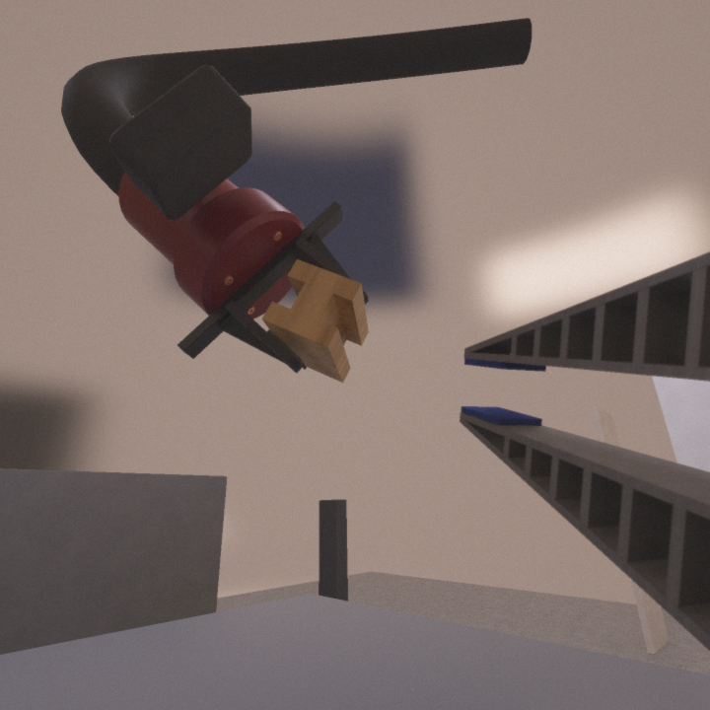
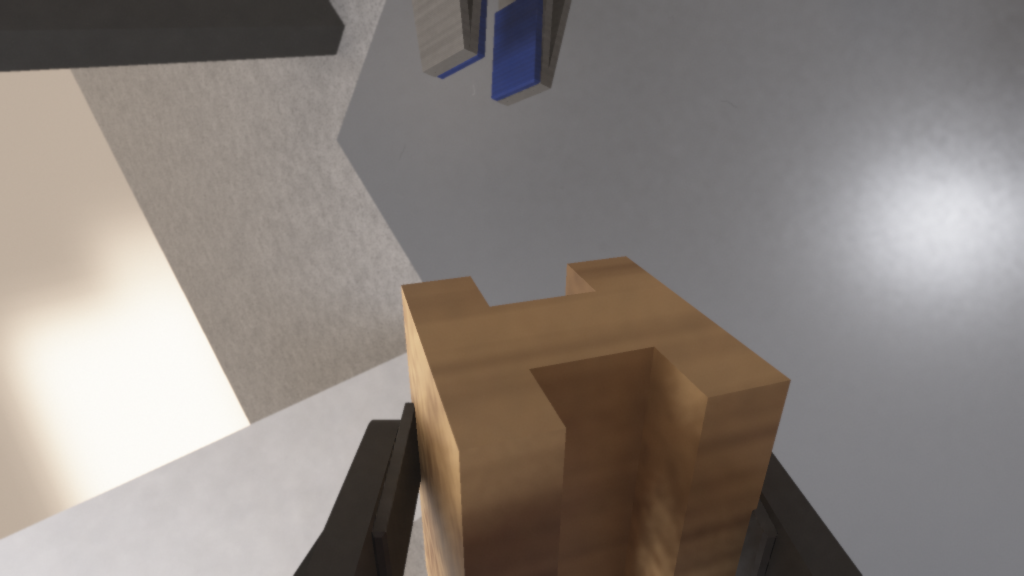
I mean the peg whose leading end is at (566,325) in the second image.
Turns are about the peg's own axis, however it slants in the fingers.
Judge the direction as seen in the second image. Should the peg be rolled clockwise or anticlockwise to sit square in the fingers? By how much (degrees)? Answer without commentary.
clockwise, 18 deg
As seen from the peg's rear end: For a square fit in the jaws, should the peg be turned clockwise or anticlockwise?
anticlockwise
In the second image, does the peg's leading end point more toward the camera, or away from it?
toward
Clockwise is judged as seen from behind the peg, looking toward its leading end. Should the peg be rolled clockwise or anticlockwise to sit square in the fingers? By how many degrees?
anticlockwise, 18 deg
